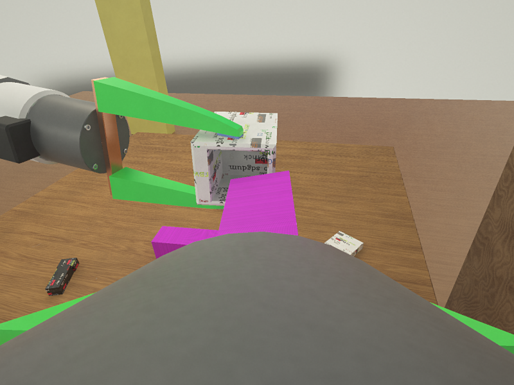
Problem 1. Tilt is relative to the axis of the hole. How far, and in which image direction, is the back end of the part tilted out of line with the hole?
2° to the right
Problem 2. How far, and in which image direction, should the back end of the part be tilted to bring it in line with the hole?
2° to the left
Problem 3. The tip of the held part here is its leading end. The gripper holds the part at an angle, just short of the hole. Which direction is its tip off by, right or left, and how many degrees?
Left, 2 degrees
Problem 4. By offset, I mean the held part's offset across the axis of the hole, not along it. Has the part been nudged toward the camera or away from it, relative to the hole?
Away from it
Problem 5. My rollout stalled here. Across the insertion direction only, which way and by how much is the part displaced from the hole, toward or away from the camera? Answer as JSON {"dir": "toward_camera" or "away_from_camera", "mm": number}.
{"dir": "away_from_camera", "mm": 9}
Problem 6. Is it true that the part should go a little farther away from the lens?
No
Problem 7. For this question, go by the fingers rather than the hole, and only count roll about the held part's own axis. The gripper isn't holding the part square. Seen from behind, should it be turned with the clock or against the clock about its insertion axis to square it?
It should be turned with the clock.
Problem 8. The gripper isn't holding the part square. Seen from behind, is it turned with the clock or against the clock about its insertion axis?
It's turned against the clock.
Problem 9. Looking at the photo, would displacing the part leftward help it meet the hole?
Yes
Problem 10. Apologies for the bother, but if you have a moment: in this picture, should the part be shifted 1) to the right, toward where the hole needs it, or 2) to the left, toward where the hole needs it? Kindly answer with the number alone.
2
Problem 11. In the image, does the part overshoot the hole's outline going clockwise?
No.
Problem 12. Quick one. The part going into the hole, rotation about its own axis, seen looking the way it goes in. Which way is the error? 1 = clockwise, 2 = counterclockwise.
2
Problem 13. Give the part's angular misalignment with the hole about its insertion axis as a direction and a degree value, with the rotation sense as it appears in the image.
anticlockwise 11 deg
